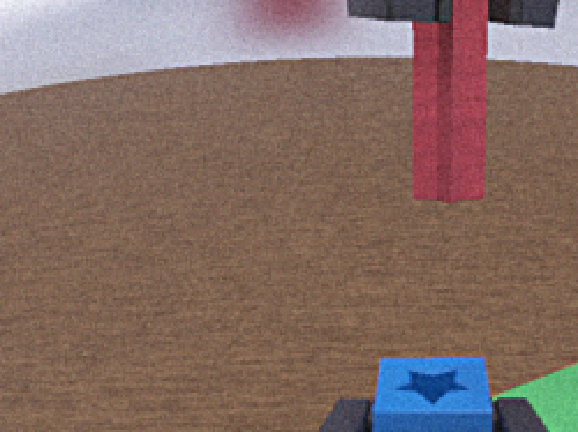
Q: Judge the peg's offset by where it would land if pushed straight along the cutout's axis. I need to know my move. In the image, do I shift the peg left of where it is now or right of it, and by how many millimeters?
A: Left of it, 4 mm
